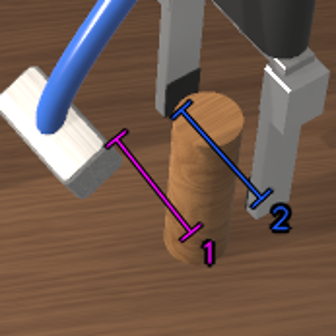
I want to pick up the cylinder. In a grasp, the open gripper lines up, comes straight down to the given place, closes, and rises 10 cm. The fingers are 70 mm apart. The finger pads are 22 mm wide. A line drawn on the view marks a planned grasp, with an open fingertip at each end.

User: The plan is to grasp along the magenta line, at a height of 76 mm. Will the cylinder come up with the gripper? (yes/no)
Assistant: no
